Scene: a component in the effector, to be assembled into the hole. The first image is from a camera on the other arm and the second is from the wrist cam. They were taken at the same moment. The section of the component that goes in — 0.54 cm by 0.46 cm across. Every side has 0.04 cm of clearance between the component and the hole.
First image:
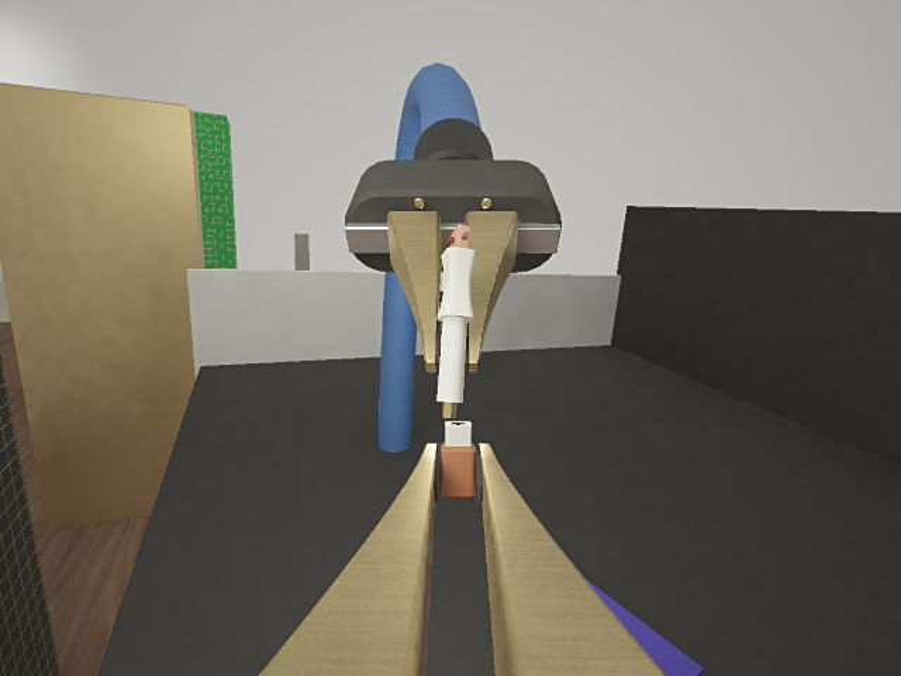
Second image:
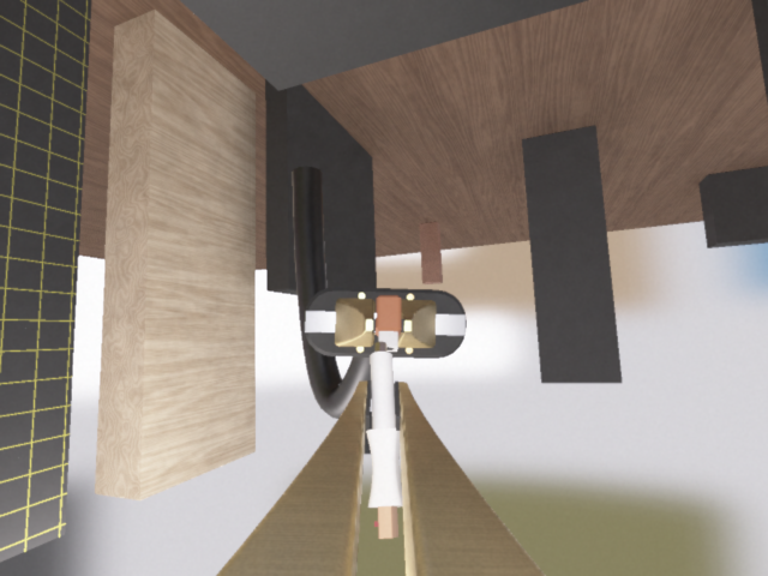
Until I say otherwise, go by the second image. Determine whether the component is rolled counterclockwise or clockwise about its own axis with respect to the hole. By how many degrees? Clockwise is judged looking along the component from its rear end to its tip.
Can't tell exactly from this view: probably between 20 deg clockwise and 25 deg counterclockwise. A closer look or another angle would help.

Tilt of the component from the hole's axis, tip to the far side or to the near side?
Far side

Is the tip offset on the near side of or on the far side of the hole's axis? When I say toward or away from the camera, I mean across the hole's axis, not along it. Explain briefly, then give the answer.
The second image: tip at [380, 343], hole at [387, 348]
The first image: tip at [448, 418], hole at [458, 423]
Let g be the gap along the axis, d the offset away from the second image's camera, and s the offset to the right in the second image
s ≈ -3.1 mm
In the second image it looks -2.2 mm out along the axis: 0.97 g + 0.26 d = -2.2
In the first image it looks 2.0 mm out along the axis: 0.99 g - 0.15 d = 2.0
Solving: g = 0.5 mm, d = -10.2 mm
=> Near side

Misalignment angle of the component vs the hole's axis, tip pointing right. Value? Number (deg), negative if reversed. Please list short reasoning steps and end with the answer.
Tip at [380, 343]
50 mm back along its center line: [386, 472]
If it were straight, that would be at [377, 472]
The difference has a component of 8.3 px right
At about 2.71 px/mm, that's 8.3 / 2.71 = 3.1 mm
Its rear end leans asin(3.1 / 50) = 4° that way, so its tip points left
=> -4
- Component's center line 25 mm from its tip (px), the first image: [453, 349]
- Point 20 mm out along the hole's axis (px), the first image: [458, 364]
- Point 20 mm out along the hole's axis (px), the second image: [387, 394]
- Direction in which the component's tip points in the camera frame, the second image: [-0.04, -0.87, 0.50]
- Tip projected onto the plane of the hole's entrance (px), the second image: [380, 342]
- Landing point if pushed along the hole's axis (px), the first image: [448, 419]
